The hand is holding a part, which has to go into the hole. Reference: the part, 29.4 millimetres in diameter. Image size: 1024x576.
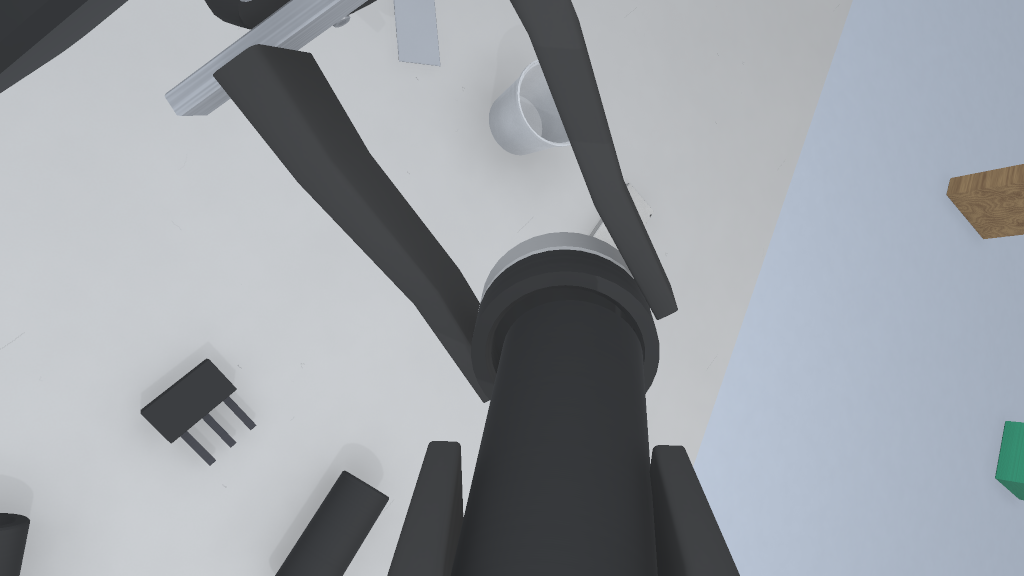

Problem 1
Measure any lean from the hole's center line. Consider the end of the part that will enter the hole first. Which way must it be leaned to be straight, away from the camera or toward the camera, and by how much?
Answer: Away from the camera, 7°

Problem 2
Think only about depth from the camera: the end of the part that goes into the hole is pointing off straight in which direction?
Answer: Toward the camera

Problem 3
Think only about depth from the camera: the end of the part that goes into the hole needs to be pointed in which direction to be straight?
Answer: Away from the camera

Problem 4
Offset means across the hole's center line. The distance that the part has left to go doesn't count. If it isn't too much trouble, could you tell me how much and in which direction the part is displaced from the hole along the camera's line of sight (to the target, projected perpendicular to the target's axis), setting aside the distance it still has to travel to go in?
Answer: 1.4 mm toward the camera

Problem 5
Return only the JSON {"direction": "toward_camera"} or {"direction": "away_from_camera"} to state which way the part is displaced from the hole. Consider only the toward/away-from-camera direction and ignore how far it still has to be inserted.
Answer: {"direction": "toward_camera"}

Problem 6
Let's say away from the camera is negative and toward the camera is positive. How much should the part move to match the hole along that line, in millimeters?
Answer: -1.4 mm

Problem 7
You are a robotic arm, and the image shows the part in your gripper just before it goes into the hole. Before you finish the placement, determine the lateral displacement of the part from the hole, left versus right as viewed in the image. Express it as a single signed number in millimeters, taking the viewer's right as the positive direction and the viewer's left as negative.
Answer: +1.5 mm

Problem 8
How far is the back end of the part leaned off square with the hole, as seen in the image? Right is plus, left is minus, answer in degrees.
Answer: -5°

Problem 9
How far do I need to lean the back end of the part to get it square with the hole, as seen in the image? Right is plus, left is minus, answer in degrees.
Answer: 5°
